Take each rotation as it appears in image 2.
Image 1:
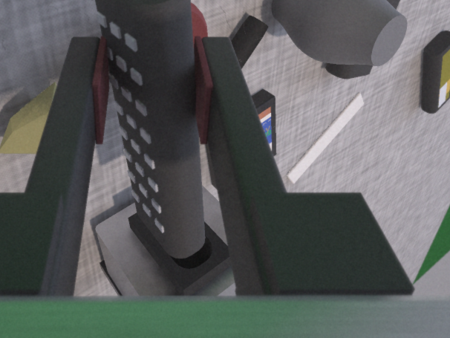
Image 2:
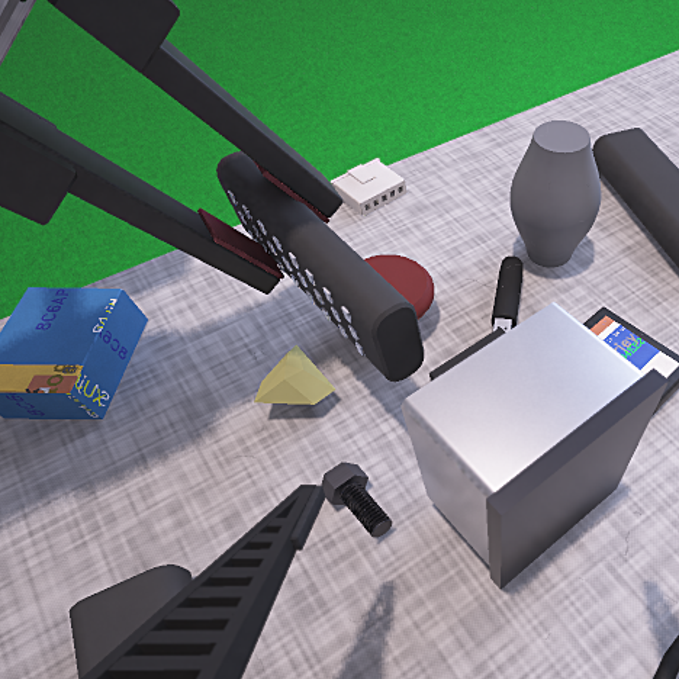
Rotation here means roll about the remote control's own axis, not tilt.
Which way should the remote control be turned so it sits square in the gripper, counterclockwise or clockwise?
Counterclockwise
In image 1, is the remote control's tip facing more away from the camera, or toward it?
Away
